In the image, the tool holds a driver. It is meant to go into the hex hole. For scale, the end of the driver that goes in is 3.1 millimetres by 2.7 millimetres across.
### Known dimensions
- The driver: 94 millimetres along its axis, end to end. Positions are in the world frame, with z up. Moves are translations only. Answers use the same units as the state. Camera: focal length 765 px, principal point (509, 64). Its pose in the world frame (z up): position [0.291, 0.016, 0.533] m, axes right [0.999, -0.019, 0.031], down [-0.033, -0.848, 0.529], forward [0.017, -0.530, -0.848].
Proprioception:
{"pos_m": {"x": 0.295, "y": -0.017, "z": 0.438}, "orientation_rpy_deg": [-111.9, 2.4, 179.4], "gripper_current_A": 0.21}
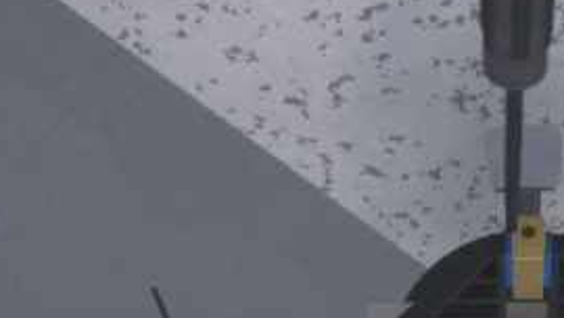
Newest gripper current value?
0.21 A

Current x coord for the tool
0.295
